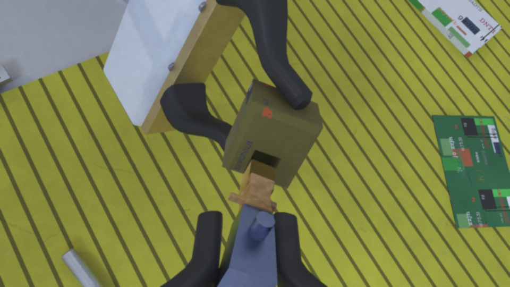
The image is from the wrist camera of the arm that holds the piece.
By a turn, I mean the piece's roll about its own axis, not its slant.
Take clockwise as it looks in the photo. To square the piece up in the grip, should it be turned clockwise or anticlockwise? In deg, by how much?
Anticlockwise, 21 deg

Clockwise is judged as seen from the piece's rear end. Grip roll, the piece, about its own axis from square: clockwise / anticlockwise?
Clockwise
